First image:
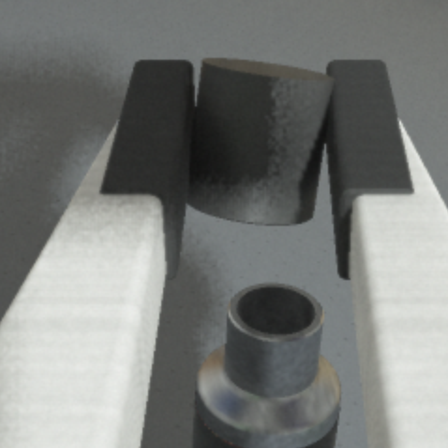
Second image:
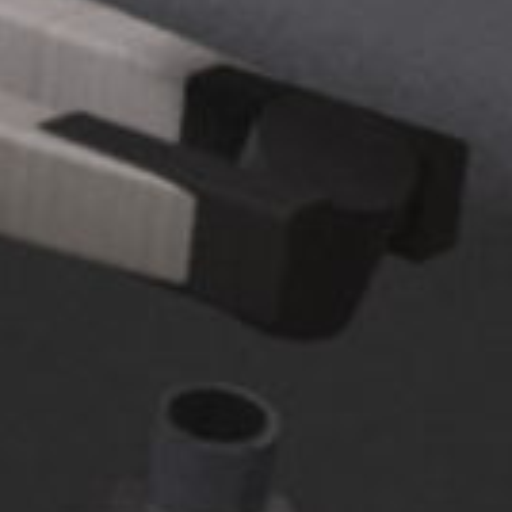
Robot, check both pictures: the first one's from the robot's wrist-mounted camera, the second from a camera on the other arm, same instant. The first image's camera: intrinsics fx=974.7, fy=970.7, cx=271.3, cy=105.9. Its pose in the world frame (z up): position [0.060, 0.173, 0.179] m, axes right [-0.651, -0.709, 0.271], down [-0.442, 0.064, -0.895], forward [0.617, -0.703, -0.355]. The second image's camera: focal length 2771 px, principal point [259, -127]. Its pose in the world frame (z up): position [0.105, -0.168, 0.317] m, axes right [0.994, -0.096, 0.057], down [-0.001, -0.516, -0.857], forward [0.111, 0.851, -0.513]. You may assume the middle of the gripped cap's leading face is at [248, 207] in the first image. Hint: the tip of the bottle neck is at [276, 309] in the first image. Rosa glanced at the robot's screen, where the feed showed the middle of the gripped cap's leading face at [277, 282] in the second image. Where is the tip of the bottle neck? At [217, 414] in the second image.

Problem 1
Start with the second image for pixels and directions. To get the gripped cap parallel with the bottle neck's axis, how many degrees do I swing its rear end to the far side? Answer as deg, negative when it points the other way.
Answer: +12
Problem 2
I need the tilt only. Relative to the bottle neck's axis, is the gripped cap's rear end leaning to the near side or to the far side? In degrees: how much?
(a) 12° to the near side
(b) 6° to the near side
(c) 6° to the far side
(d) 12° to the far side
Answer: a
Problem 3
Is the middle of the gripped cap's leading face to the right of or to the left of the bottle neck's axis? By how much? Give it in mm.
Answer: 4.6 mm right
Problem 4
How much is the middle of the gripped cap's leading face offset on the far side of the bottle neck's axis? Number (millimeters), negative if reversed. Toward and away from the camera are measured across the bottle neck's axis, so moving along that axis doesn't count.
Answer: +3.3
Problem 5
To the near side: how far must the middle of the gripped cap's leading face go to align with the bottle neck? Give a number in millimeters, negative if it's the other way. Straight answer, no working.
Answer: +3.3
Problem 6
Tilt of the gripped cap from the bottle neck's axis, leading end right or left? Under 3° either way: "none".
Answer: Left
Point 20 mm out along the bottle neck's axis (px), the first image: [287, 194]
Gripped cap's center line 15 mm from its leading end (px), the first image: [263, 105]
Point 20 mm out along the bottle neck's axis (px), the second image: [240, 260]
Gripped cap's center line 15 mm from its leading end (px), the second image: [321, 186]
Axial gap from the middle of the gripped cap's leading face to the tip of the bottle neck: 16.2 mm
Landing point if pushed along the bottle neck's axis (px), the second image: [259, 406]
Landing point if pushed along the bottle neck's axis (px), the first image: [241, 299]
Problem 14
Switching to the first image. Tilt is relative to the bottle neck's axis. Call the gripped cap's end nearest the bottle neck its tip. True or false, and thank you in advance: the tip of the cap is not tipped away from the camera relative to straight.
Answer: True
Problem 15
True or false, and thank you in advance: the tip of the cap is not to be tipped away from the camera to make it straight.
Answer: False
